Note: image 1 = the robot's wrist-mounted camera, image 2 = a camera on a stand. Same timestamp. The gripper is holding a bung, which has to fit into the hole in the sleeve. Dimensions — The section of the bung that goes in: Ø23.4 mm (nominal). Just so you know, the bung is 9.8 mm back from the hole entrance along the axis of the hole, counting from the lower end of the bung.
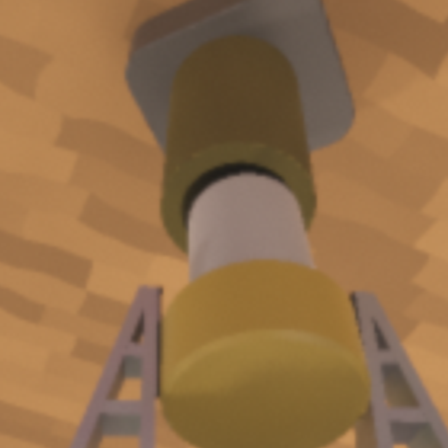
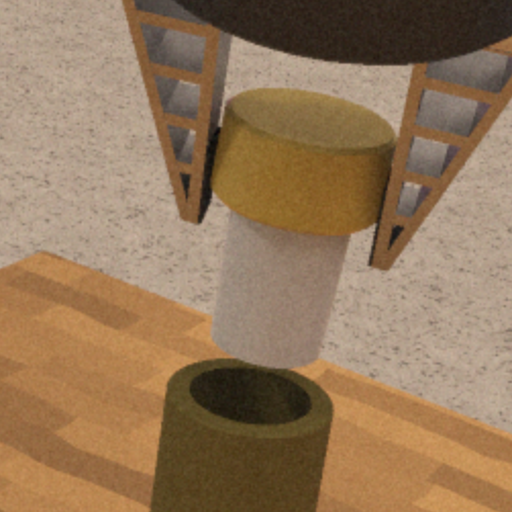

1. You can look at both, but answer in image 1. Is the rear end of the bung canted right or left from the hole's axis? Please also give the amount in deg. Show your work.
Leading end at (244, 221)
30 mm back along its center line: (256, 328)
If it were straight, that would be at (248, 328)
The difference has a component of 7.8 px right
At about 5.88 px/mm, that's 7.8 / 5.88 = 1.3 mm
Its rear end leans asin(1.3 / 30) = 2° that way, so its leading end points left
Answer: 2° right
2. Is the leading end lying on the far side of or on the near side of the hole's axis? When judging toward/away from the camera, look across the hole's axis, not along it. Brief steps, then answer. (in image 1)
Image 1: leading end at (244, 221), hole at (237, 211)
Image 2: leading end at (265, 341), hole at (250, 395)
Let g be the gap along the axis, d the offset away from image 1's camera, and s the offset to the right in image 1
s ≈ 1.3 mm
In image 1 it looks 2.1 mm out along the axis: 0.59 g + 0.81 d - 0.01 s = 2.1
In image 2 it looks 10.8 mm out along the axis: 0.9 g - 0.44 d + 0.01 s = 10.8
Solving: g = 9.8 mm, d = -4.5 mm
Answer: Near side
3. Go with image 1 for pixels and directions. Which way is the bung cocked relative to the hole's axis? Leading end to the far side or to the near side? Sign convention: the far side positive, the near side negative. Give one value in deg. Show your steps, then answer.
Leading end at (244, 221)
30 mm back along its center line: (256, 328)
If it were straight, that would be at (248, 328)
The difference has a component of 1.1 px to the far side
At about 4.09 px/mm, that's 1.1 / 4.09 = 0.3 mm
Its rear end leans asin(0.3 / 30) = 1° that way, so its leading end points to the near side
Answer: -1
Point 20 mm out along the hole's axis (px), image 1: (239, 272)
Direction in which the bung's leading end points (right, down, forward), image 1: [0.01, -0.72, 0.69]
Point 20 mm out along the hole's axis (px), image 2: (265, 302)
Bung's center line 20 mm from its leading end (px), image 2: (284, 249)
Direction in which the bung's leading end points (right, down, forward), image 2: [-0.17, 0.89, 0.43]
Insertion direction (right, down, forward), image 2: [-0.12, 0.90, 0.42]
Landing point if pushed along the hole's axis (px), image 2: (258, 386)
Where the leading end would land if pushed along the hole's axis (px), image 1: (243, 192)
